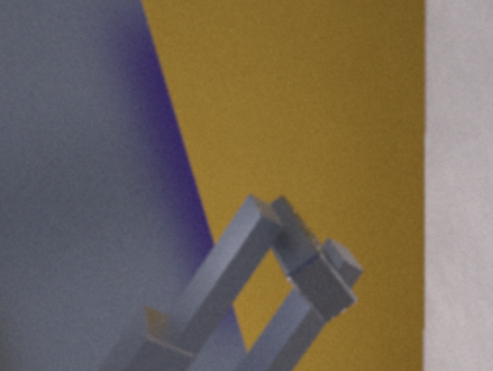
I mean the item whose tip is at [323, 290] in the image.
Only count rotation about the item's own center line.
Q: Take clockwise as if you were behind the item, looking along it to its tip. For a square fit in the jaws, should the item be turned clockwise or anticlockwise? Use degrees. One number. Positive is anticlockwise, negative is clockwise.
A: -21

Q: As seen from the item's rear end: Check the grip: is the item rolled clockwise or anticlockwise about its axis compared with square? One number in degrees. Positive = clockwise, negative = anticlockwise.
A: -21

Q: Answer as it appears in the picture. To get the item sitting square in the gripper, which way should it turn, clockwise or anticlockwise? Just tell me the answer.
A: Anticlockwise

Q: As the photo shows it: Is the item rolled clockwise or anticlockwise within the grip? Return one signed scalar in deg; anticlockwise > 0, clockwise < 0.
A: -21
